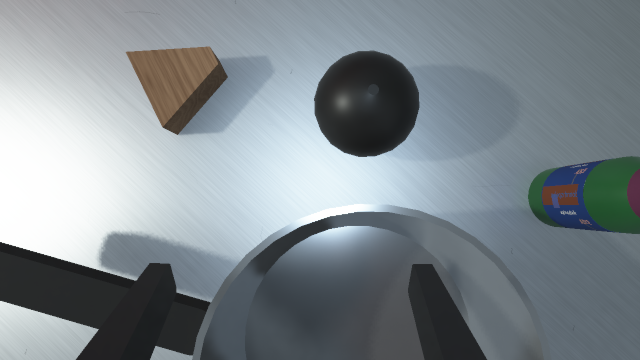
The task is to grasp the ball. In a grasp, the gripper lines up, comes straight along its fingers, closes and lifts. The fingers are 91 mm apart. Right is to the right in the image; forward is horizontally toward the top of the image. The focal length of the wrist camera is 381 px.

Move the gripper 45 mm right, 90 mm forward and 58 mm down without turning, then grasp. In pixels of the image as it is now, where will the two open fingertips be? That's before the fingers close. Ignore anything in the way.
[298, 91] and [463, 92]

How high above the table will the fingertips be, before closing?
41 mm

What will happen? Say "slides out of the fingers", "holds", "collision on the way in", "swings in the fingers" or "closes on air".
holds

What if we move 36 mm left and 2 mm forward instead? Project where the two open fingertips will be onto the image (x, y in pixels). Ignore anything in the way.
[80, 271] and [317, 271]

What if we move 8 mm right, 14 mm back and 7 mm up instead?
[186, 319] and [437, 320]
